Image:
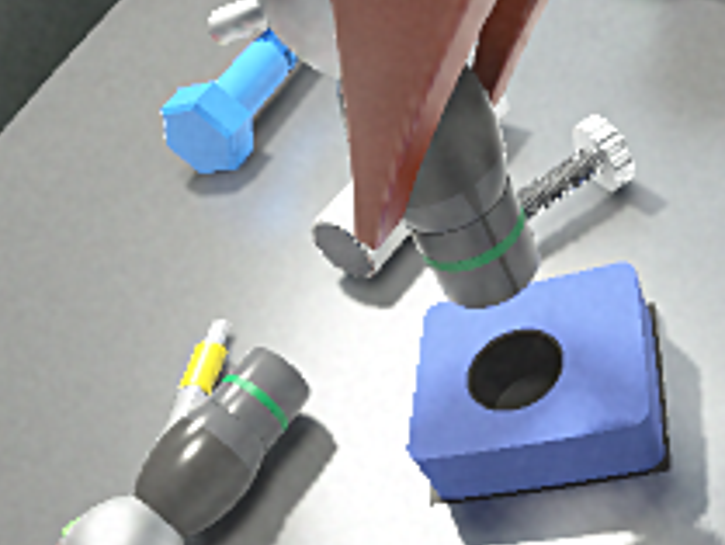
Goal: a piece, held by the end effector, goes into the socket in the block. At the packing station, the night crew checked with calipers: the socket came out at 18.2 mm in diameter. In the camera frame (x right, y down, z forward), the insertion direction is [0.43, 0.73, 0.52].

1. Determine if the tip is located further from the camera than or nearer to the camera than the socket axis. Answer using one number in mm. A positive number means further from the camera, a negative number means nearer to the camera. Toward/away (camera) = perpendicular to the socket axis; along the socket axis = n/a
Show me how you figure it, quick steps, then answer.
Tip at [491, 271], socket at [514, 368]
Gap along the axis ≈ 26.6 mm
Pushed straight in, it lands at [538, 365]
Its miss has a component of 8.1 px nearer to the camera
Scale that way ≈ 3.99 px/mm
Offset = 8.1 / 3.99 = 2.0 mm
Final answer: -2.0

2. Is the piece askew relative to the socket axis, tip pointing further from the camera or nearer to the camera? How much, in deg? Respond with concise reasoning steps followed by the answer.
If it were straight, the piece would be seen about 48° from end-on
It's seen about 51° from end-on
Its tail end leans 51 - 48 = 3° further from the camera, so its tip points nearer to the camera
Final answer: nearer, 3°
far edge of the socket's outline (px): [499, 337]
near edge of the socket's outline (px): [530, 402]
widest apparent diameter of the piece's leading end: 101 px
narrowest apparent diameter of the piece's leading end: 64 px
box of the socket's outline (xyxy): [469, 331, 560, 408]
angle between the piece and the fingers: 39°
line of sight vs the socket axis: 41°
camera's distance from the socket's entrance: 16.5 cm
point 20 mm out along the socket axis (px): [479, 301]
